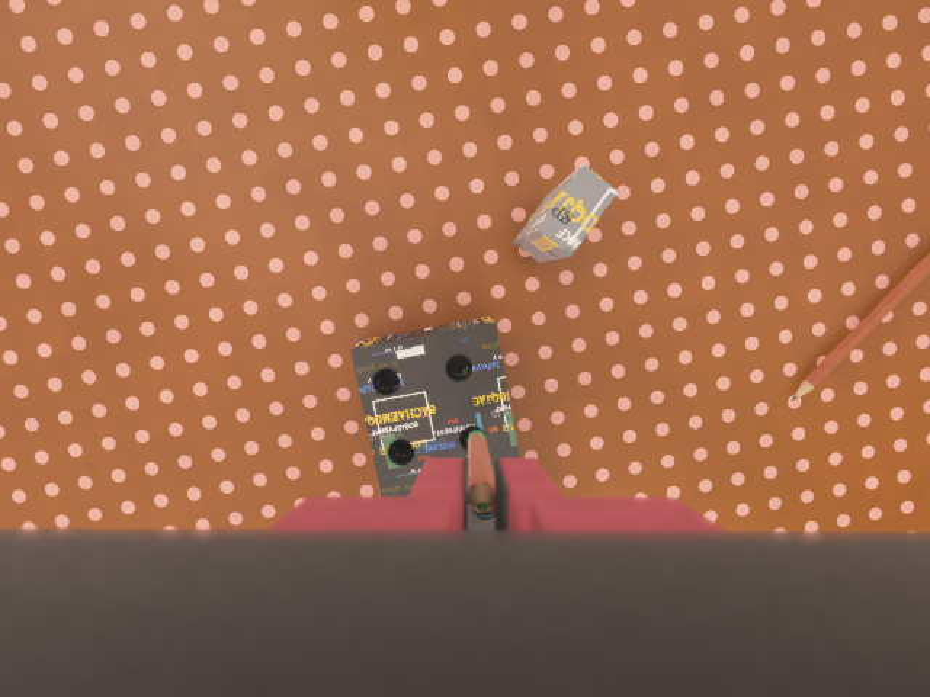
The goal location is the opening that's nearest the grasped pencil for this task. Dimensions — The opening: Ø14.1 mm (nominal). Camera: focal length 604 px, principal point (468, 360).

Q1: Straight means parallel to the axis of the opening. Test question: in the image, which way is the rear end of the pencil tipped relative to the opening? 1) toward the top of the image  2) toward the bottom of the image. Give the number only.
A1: 1

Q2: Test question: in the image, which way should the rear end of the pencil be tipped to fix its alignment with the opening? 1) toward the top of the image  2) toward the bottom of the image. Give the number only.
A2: 2

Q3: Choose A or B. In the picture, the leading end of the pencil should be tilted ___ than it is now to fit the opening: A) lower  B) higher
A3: B

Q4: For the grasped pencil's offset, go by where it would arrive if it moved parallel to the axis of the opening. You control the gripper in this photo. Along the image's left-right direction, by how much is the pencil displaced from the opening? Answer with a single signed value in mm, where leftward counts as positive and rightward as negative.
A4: -1.2 mm

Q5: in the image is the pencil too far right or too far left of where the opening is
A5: too far right

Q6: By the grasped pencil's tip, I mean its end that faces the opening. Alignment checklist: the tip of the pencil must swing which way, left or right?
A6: left

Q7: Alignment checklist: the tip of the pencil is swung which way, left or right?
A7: right

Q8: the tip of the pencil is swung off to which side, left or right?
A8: right

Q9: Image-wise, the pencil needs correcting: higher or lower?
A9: Lower

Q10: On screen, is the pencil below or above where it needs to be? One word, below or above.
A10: above
